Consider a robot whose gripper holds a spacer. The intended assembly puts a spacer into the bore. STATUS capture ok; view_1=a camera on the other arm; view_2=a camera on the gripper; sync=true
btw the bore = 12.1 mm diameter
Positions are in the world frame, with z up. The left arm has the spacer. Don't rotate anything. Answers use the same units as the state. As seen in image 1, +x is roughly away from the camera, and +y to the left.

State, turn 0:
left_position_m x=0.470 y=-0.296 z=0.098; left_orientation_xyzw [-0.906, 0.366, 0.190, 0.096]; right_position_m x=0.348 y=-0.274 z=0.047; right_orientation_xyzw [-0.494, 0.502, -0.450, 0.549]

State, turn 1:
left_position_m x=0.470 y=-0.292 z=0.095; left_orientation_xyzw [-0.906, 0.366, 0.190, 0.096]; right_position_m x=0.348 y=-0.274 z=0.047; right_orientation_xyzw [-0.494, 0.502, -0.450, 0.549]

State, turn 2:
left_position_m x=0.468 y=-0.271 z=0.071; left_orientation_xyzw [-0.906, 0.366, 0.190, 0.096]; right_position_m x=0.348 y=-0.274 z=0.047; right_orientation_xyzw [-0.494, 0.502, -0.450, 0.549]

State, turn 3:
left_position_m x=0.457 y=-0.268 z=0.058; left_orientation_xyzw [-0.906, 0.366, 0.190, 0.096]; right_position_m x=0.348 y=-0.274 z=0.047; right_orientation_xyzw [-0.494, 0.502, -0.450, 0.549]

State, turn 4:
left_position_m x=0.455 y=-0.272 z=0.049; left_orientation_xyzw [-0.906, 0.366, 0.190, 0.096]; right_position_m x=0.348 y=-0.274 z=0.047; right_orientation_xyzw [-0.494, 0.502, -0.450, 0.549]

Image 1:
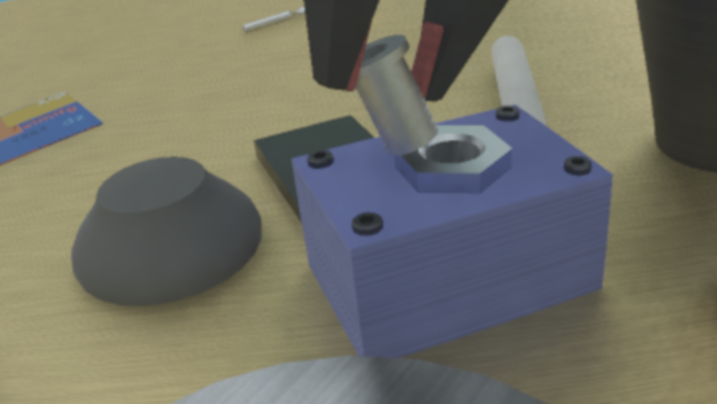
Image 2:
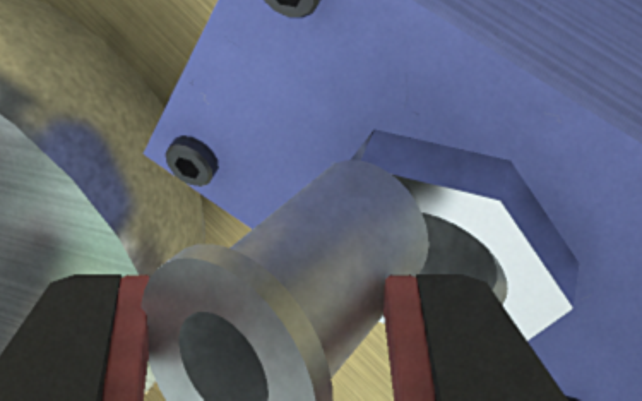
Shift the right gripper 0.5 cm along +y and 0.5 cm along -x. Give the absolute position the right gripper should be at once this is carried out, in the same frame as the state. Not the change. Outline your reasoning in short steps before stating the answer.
Now at x=0.348 y=-0.274 z=0.047
Move by x=-0.005 y=0.005 z=0.000
x: 0.348 - 0.005 = 0.343
y: -0.274 + 0.005 = -0.269
z: 0.047 + 0.000 = 0.047
Final answer: x=0.343 y=-0.269 z=0.047
